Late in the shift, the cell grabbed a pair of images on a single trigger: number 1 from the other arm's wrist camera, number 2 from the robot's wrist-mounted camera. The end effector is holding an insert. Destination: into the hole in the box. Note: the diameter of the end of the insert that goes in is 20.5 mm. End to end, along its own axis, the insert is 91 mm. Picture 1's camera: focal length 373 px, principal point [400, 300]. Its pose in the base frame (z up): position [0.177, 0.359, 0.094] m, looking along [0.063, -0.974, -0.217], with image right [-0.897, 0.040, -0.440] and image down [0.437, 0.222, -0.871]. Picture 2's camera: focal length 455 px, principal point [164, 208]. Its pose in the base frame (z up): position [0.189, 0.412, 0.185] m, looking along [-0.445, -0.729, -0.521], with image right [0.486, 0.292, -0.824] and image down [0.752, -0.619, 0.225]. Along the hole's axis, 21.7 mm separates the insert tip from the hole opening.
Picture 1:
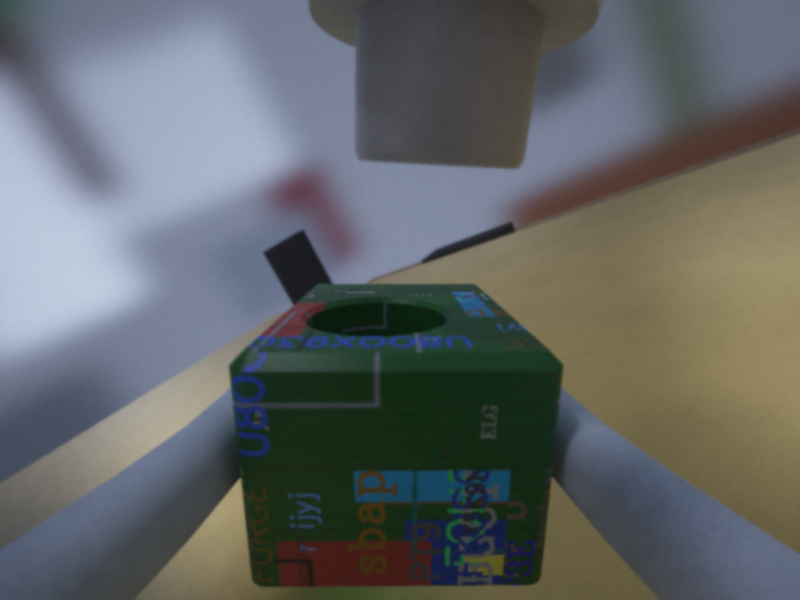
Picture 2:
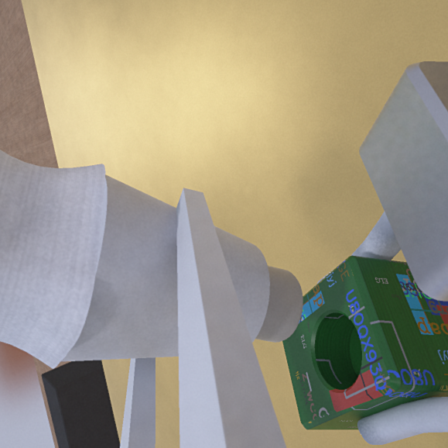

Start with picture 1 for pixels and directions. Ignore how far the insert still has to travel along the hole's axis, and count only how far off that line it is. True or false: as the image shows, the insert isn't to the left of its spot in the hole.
True
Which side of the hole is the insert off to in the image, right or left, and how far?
Right, 8.4 mm
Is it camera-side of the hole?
Yes.
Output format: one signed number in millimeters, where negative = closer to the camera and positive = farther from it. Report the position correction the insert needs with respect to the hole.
9.6
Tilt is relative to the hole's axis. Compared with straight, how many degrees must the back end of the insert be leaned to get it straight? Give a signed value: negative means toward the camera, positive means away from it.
+7°
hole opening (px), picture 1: [377, 313]
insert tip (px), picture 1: [437, 164]
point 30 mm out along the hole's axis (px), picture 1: [374, 112]
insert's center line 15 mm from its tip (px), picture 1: [449, 21]
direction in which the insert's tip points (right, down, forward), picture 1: [-0.05, 0.94, 0.34]
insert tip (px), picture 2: [280, 305]
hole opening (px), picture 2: [334, 350]
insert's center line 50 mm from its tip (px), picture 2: [113, 271]
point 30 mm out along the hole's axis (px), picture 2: [244, 345]
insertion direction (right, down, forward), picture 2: [0.95, 0.13, 0.27]
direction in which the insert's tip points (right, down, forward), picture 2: [0.91, 0.24, 0.33]
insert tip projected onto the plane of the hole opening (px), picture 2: [345, 311]
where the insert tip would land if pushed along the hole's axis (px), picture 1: [433, 331]
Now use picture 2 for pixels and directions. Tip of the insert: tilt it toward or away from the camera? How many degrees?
Toward, 5°
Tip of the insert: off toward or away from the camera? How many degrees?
Away, 5°
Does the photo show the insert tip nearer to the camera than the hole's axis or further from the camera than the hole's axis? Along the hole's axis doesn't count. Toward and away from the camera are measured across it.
nearer
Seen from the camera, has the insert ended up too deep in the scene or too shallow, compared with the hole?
Too shallow
